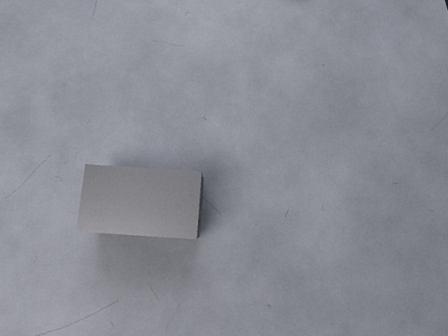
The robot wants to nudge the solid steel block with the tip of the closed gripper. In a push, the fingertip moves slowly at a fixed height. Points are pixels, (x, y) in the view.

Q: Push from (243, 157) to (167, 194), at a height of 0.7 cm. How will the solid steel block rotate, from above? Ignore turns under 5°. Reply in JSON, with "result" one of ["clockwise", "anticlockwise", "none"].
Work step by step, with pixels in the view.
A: In the view, it goes mostly left.
The center of mass is at (146, 202).
The push's line passes through the center of mass.
Pushing left, through the center of mass, slides it with almost no turn.
Answer: {"result": "none"}
